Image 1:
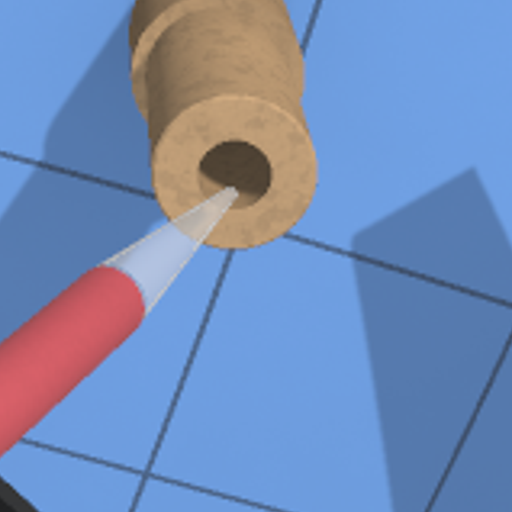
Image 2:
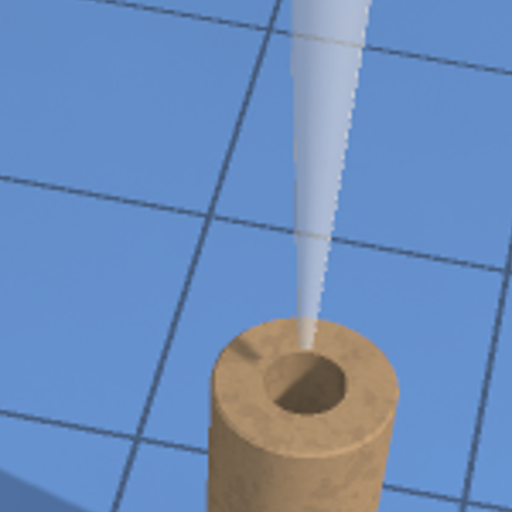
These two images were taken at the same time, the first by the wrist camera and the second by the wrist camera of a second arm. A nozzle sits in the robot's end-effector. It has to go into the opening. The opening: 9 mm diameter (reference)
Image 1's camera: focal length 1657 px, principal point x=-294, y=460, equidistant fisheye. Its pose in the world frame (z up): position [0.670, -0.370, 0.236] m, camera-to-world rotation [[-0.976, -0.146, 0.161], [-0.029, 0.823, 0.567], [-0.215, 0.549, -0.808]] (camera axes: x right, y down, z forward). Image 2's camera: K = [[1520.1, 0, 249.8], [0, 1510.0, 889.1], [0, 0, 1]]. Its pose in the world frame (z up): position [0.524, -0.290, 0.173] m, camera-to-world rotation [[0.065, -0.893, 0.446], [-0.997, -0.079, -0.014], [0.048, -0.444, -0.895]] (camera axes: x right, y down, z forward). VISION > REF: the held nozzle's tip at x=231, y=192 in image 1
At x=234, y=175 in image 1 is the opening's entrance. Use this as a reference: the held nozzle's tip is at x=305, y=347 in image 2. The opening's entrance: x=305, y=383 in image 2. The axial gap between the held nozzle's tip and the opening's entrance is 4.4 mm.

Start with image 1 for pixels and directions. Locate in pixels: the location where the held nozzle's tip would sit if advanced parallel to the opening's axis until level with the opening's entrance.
x=229, y=177

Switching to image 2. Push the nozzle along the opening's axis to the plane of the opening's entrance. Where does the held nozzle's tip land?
x=301, y=378

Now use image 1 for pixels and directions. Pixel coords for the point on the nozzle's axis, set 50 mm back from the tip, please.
x=34, y=369

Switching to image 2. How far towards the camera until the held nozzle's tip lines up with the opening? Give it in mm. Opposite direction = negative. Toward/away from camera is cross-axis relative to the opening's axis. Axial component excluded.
0.6

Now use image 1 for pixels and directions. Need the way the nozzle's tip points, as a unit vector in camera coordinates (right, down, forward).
[0.61, -0.45, 0.65]

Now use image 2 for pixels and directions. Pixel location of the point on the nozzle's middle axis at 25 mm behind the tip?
x=324, y=80

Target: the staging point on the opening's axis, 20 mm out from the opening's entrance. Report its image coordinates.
x=322, y=227

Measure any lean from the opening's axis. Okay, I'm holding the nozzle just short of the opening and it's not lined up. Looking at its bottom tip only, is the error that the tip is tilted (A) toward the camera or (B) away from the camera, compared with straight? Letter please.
A

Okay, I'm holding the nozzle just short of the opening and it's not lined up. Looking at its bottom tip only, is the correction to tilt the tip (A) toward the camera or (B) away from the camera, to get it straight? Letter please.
B
